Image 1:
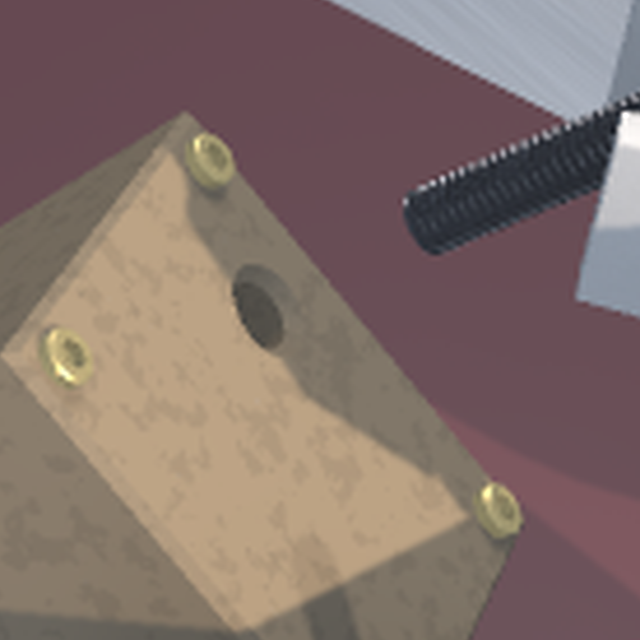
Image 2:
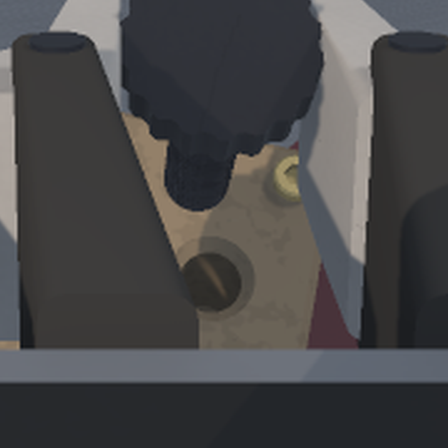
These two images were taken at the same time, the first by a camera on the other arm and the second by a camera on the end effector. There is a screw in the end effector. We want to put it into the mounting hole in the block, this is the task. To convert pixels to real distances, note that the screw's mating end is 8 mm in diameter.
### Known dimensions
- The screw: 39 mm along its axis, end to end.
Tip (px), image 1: [422, 223]
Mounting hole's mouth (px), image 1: [269, 310]
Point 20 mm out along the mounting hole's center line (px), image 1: [401, 239]
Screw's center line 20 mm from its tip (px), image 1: [585, 154]
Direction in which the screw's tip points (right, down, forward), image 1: [-0.66, 0.35, 0.66]
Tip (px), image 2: [196, 181]
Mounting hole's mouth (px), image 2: [210, 277]
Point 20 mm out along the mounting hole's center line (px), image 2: [220, 218]
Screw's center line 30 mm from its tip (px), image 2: [214, 81]
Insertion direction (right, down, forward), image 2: [0.00, 0.55, 0.84]
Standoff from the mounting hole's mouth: 26 mm
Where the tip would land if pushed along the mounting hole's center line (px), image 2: [187, 260]
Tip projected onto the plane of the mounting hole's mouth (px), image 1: [250, 316]

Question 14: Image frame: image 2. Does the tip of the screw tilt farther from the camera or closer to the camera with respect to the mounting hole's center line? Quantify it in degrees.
Farther, 6 degrees

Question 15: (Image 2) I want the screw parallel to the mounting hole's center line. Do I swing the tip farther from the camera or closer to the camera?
Closer

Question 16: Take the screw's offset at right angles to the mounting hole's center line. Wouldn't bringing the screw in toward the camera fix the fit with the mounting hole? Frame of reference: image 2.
Yes

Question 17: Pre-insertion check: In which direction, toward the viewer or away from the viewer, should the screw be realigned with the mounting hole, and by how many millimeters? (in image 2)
Toward the viewer, 2 mm
